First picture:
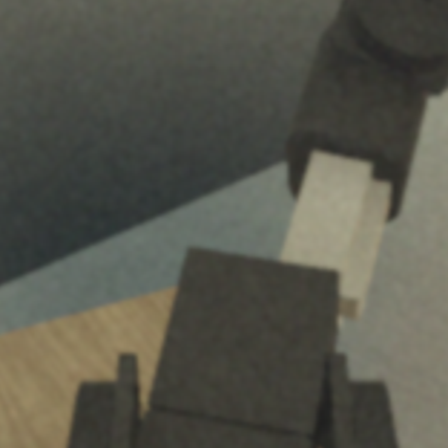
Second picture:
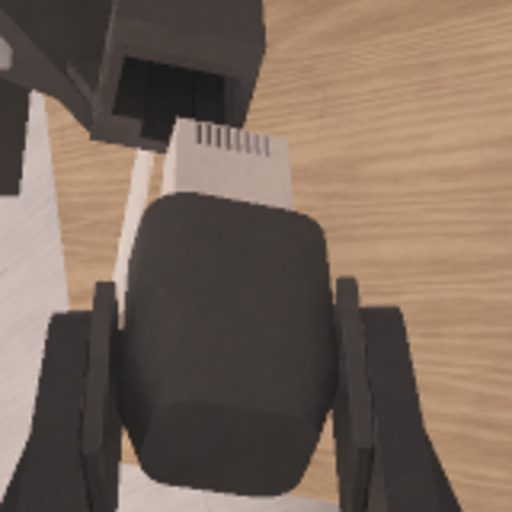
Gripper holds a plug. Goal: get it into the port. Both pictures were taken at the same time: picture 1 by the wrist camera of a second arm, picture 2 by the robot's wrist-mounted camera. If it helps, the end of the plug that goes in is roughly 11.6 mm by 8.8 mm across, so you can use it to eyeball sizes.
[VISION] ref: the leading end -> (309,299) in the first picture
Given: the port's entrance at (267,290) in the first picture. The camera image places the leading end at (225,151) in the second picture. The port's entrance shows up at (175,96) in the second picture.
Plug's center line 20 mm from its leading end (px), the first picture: (352,148)
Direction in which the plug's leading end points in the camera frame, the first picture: [-0.29, 0.81, -0.52]
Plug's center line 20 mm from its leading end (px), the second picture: (226,290)
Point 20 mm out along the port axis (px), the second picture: (169,212)
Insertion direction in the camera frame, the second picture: [-0.03, -0.49, 0.87]
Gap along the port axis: 2.4 mm
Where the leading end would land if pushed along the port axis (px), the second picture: (225,138)
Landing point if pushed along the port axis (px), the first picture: (305,320)
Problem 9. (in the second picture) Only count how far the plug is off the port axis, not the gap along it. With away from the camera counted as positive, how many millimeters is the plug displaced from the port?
5.1 mm
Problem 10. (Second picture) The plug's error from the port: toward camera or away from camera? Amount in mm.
Away from camera, 5.1 mm.
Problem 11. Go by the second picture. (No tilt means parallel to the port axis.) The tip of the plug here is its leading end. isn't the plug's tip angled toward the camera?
yes
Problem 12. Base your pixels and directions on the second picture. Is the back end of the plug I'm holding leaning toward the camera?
No.
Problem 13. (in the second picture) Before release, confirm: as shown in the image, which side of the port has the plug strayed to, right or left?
Right
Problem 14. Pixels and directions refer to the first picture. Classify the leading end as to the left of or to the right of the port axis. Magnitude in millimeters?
4.5 mm right
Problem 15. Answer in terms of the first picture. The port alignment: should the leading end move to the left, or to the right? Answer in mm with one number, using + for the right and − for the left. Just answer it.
-4.5
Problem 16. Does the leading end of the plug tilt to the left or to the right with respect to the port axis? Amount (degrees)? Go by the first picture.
5.0 degrees left
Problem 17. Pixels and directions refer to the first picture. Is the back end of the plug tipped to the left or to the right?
right
